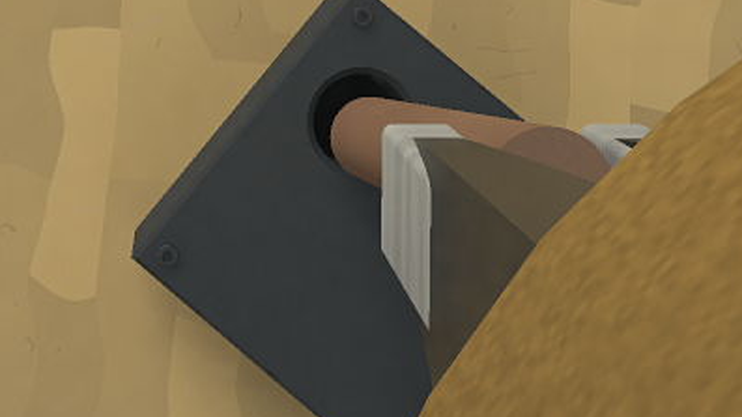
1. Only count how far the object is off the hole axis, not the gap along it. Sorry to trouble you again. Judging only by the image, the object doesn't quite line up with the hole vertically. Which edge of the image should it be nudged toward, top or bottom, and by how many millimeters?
Top, 2.3 mm

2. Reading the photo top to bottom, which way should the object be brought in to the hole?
Toward the top
